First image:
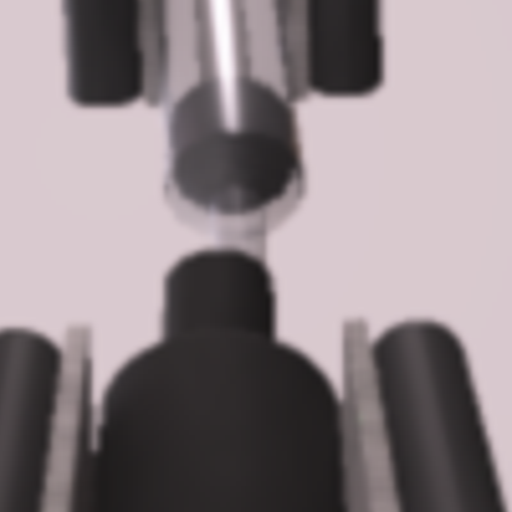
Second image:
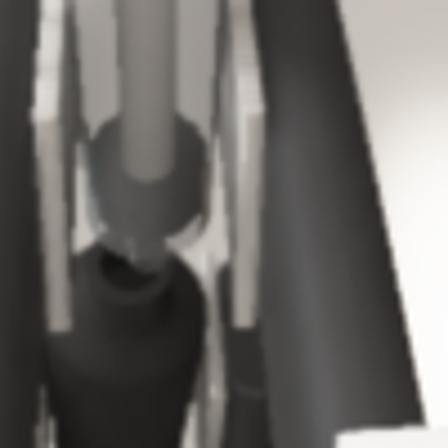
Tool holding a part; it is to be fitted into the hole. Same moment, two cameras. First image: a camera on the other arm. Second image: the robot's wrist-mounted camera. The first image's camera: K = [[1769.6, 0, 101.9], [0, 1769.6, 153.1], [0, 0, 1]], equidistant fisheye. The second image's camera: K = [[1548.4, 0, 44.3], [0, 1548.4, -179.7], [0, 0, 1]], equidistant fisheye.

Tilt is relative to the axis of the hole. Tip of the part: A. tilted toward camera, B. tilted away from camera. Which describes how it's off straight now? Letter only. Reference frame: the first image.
A

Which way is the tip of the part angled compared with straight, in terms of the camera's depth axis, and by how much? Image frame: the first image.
Toward the camera, 3.3°

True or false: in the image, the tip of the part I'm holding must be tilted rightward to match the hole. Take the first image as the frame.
False

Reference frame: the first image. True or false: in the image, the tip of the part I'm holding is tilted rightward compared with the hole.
True

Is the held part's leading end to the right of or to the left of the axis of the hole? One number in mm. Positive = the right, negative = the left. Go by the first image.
1.9
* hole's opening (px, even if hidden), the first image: (219, 288)
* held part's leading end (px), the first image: (242, 271)
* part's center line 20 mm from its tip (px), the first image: (230, 126)
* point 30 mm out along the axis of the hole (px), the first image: (216, 61)
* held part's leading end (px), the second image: (149, 255)
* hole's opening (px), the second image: (129, 263)
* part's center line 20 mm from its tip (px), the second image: (148, 158)
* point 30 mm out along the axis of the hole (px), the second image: (138, 128)
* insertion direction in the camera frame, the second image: [0.02, 0.63, 0.77]
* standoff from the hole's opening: 1.9 mm
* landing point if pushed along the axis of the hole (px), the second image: (148, 263)
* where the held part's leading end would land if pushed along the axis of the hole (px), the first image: (243, 288)

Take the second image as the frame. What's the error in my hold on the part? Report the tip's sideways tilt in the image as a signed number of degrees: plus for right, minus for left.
2.5°

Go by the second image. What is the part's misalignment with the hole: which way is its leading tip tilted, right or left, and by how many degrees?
Right, 2.5 degrees

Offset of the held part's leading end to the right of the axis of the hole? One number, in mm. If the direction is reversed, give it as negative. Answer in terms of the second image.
1.9

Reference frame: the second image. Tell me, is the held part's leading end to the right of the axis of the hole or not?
yes
